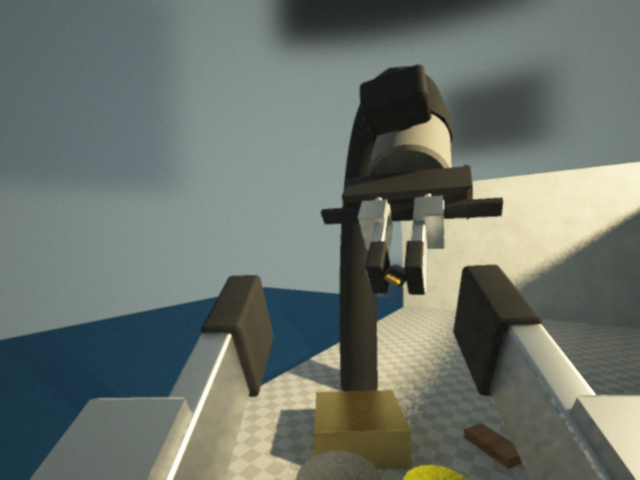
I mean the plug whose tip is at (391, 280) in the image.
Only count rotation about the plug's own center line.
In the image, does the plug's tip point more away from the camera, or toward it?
toward
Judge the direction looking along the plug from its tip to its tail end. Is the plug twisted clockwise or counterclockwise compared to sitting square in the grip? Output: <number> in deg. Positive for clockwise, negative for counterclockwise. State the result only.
27
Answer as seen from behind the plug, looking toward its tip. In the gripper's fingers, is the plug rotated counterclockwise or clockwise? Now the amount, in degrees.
counterclockwise, 27°
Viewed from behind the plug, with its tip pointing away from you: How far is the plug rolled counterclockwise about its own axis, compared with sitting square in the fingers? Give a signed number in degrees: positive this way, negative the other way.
27
